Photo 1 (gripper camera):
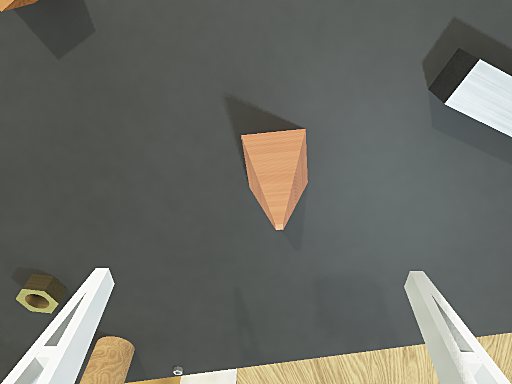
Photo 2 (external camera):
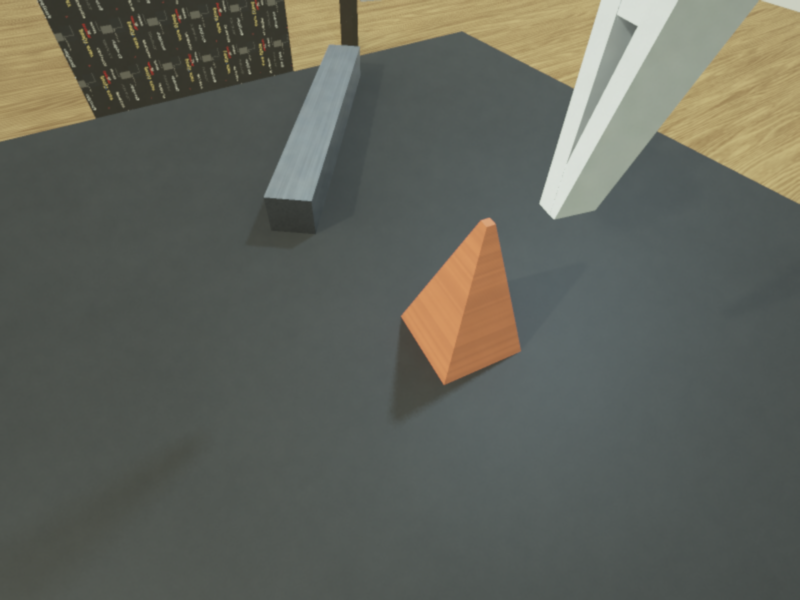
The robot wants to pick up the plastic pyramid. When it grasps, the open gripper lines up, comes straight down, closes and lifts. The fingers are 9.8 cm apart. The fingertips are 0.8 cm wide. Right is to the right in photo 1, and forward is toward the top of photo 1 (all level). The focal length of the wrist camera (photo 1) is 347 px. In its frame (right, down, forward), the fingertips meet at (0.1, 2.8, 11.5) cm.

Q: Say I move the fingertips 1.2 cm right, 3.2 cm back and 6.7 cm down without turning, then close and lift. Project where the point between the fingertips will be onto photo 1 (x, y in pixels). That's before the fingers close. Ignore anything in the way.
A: (281, 219)

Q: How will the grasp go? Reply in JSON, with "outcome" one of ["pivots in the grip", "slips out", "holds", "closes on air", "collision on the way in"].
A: {"outcome": "holds"}
